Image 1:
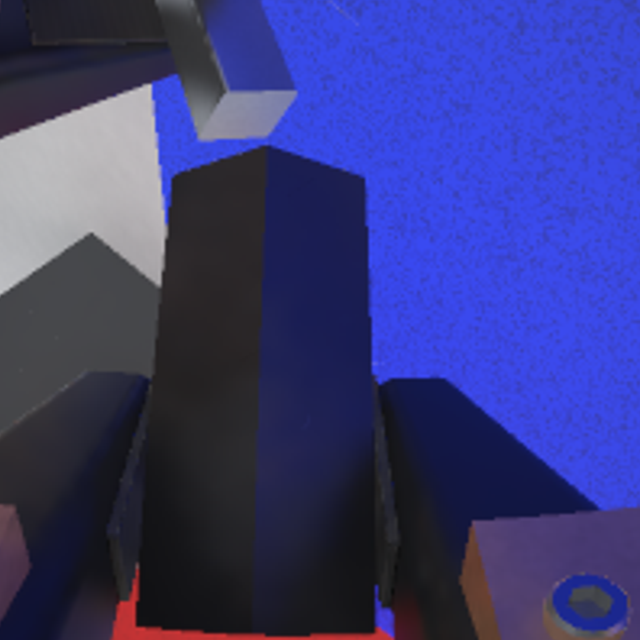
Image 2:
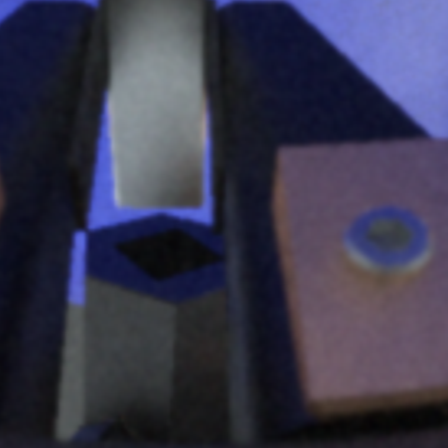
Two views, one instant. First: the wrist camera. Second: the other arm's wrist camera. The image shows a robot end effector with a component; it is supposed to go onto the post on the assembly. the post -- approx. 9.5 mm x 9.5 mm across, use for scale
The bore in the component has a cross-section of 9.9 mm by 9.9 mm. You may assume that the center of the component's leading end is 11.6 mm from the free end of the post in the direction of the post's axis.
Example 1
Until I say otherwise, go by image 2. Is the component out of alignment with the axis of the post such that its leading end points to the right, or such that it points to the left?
right
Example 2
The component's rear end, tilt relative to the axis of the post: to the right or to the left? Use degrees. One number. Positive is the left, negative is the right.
3.7
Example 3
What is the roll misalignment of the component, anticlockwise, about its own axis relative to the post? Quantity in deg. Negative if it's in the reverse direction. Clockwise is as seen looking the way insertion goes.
-35.3
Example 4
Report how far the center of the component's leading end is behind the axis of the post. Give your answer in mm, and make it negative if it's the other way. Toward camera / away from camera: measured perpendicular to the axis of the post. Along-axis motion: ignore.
-1.5
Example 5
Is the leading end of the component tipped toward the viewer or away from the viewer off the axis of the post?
away
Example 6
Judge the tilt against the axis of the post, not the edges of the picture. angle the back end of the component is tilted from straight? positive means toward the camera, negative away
+20.1°
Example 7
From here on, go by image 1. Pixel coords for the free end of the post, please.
(247, 115)
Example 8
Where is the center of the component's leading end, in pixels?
(269, 201)
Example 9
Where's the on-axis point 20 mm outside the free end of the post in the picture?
(304, 273)
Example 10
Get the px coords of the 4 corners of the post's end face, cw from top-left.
(225, 92), (300, 90), (267, 137), (196, 140)
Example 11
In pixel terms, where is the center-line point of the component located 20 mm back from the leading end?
(264, 382)
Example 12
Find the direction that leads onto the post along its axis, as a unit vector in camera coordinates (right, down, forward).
[-0.32, -0.84, 0.43]
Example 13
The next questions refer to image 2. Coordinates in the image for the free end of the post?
(161, 178)
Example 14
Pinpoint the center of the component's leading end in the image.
(167, 252)
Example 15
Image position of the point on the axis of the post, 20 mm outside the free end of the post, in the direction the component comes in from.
(164, 284)
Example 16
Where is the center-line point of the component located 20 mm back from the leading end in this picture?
(161, 378)
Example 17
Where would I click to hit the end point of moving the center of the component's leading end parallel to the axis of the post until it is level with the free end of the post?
(166, 187)
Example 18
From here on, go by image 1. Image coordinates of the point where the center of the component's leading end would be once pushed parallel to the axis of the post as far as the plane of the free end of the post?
(238, 113)
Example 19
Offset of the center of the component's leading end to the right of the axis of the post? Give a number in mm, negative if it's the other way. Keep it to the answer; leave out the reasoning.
-0.9
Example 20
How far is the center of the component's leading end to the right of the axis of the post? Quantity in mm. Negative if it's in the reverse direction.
-0.9
